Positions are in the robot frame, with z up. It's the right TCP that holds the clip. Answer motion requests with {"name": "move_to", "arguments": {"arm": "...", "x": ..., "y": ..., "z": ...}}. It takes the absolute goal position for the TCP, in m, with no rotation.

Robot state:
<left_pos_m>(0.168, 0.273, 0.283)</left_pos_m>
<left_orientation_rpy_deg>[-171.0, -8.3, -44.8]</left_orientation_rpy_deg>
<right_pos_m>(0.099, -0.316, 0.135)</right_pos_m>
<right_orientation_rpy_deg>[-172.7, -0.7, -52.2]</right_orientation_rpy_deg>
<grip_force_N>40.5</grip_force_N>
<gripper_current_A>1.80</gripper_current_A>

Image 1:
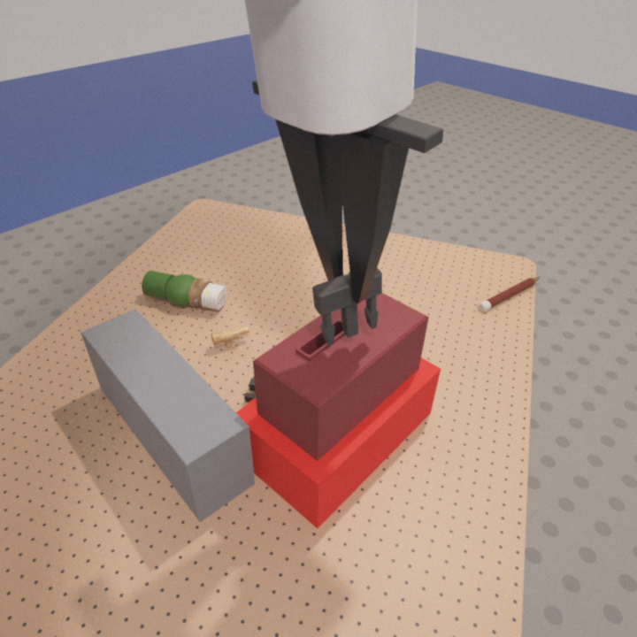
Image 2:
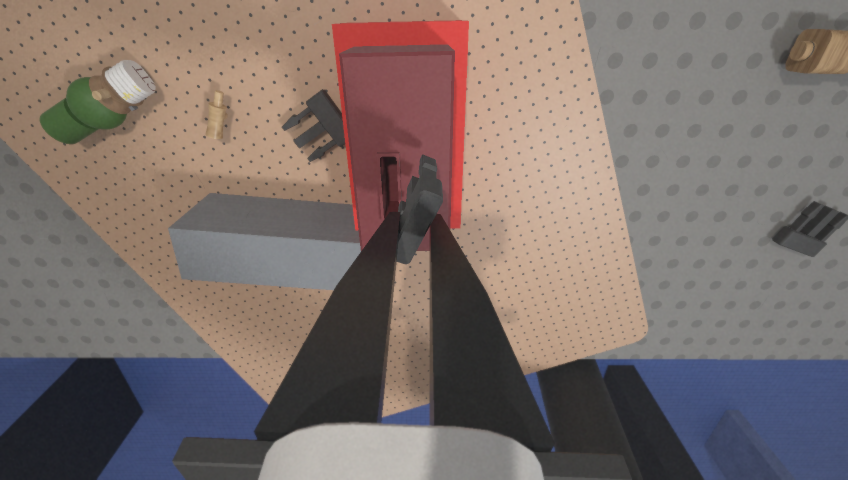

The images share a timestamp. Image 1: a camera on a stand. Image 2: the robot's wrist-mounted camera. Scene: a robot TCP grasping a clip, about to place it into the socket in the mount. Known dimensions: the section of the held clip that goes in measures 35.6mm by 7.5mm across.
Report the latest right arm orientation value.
[-172.7, -0.7, -52.2]
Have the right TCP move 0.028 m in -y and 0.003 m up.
{"name": "move_to", "arguments": {"arm": "right", "x": 0.099, "y": -0.344, "z": 0.138}}
